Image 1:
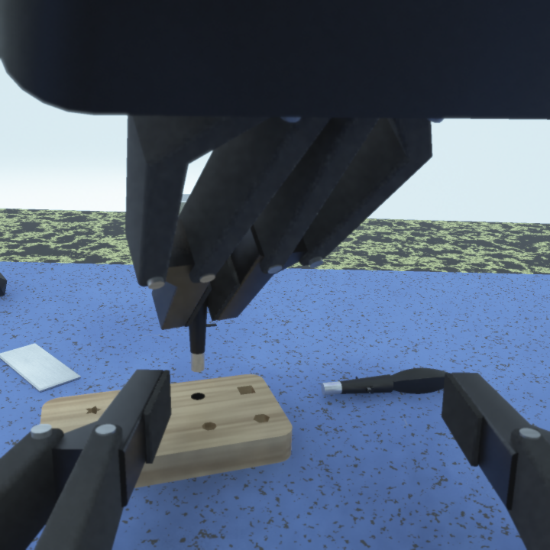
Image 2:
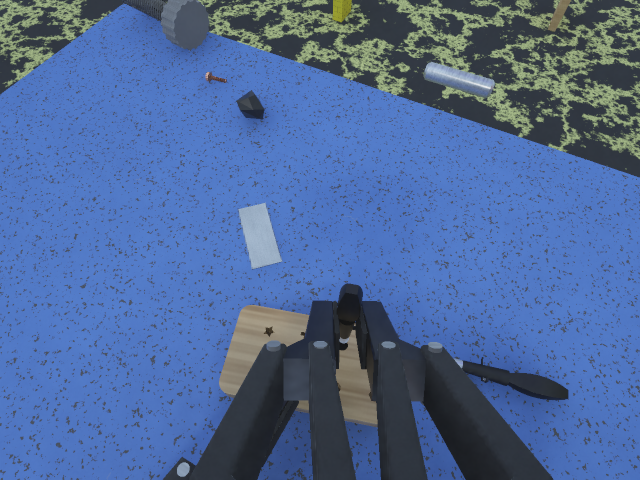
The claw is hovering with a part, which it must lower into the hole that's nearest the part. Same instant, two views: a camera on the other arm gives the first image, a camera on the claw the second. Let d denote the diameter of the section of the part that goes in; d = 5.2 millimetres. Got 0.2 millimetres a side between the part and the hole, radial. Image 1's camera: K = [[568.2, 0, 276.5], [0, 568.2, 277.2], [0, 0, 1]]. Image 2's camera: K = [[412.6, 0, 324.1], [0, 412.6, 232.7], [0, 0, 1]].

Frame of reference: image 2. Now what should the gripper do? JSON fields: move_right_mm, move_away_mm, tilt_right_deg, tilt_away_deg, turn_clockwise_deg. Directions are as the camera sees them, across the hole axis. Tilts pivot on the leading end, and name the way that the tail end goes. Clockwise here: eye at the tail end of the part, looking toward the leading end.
{"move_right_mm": 0.0, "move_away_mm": 0.0, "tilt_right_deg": 0, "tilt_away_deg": 0, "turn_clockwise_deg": 0}
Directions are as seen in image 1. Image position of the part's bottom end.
(197, 369)
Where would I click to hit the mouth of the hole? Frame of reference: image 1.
(198, 396)
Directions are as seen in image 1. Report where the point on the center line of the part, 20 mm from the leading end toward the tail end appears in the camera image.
(197, 320)
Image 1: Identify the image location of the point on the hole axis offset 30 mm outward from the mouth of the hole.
(197, 324)
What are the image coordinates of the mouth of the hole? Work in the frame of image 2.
(342, 345)
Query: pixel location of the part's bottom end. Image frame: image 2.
(343, 338)
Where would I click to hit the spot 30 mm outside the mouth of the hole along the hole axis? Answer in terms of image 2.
(345, 325)
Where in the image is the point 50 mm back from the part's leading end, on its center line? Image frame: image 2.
(350, 298)
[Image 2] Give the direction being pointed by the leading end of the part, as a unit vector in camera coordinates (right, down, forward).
[-0.01, 0.52, 0.86]
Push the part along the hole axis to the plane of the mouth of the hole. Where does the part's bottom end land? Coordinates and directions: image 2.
(342, 345)
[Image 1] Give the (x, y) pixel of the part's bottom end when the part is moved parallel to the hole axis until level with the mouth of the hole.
(197, 396)
